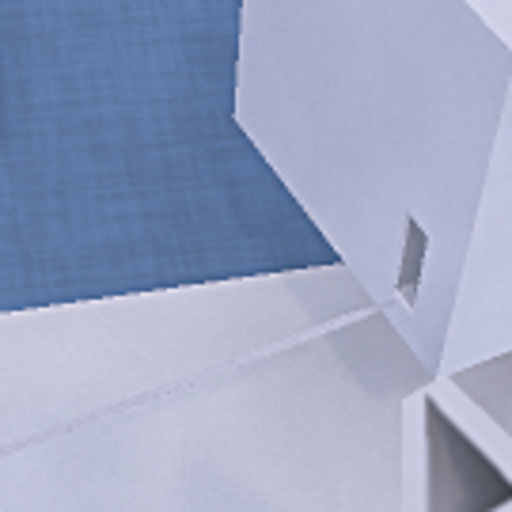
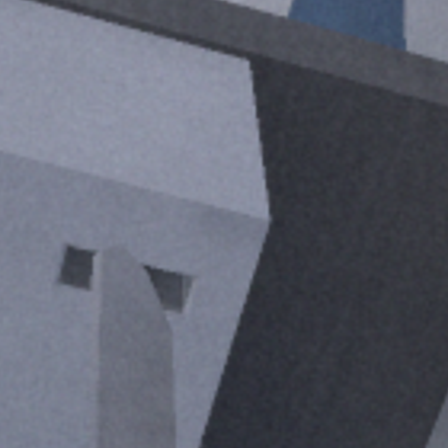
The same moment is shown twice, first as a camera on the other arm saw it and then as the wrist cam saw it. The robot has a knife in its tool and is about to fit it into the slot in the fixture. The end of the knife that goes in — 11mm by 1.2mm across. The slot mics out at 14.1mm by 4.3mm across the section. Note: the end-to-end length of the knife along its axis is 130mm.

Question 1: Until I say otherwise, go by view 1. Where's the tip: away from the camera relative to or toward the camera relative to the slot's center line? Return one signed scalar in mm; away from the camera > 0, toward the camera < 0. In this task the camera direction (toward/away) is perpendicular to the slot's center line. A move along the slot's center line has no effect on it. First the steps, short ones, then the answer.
View 1: tip at (389, 303), slot at (409, 264)
View 2: tip at (132, 260), slot at (125, 281)
Let g be the gap along the axis, d the offset away from view 1's camera, and s the offset downward in view 1
s ≈ 3.9 mm
In view 1 it looks 4.1 mm out along the axis: 0.89 g + 0.45 d = 4.1
In view 2 it looks 0.7 mm across the axis (right is positive): 0.64 d + 0.77 s = 0.7
Solving: g = 6.4 mm, d = -3.6 mm
So: -3.6
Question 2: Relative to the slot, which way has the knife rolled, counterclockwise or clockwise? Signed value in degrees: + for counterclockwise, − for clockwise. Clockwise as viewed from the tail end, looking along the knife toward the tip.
-35
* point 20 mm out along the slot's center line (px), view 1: (278, 313)
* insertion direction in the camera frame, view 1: [0.88, -0.36, 0.32]
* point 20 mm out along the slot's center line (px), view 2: (125, 367)
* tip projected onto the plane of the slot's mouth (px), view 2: (132, 234)
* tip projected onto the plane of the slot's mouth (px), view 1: (430, 287)
